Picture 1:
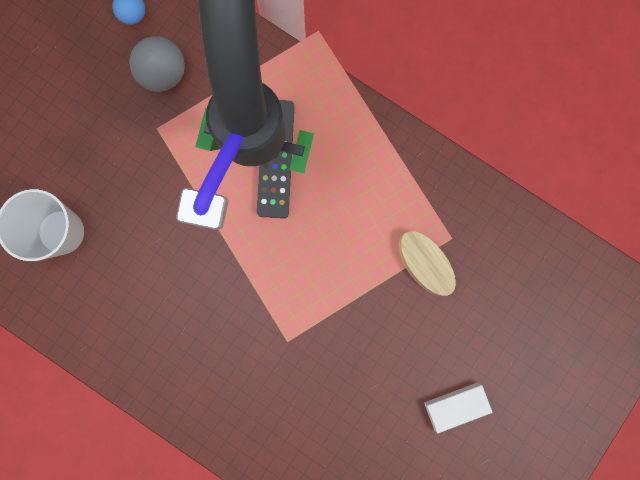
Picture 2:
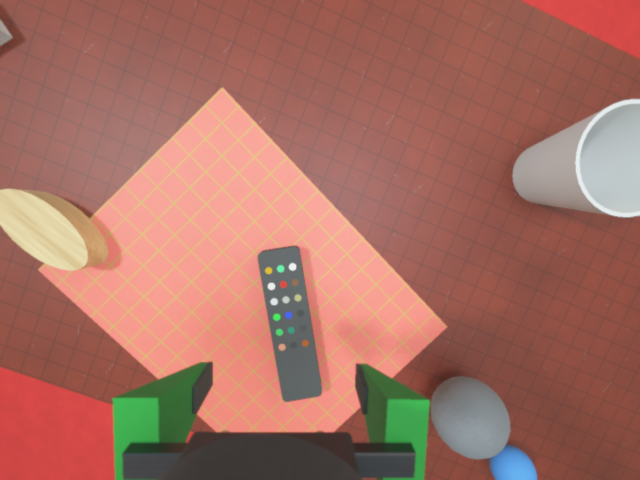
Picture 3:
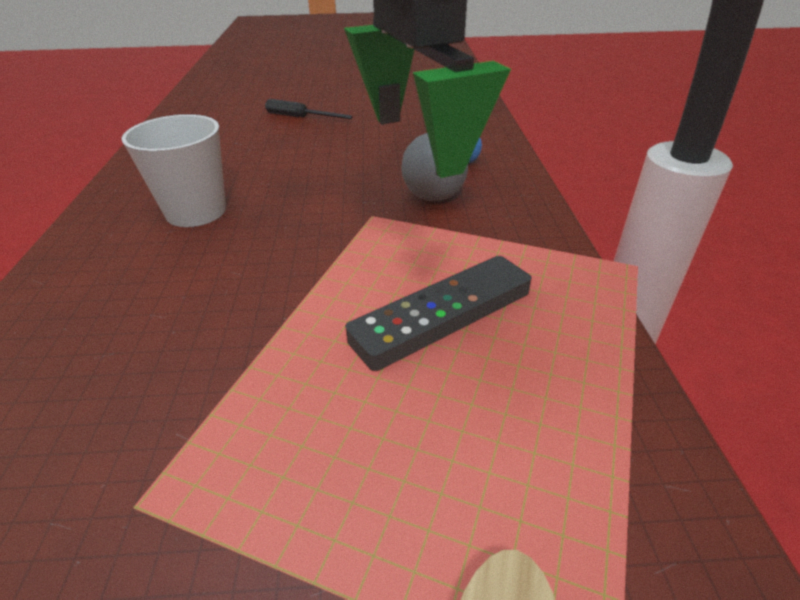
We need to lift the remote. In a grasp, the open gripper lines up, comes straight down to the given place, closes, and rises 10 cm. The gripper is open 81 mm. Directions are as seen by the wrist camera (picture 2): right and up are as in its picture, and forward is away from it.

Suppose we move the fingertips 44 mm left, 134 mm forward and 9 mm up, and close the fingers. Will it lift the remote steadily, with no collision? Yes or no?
No

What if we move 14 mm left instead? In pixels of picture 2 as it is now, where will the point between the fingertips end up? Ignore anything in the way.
(259, 373)

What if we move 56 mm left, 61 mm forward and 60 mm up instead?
(222, 261)
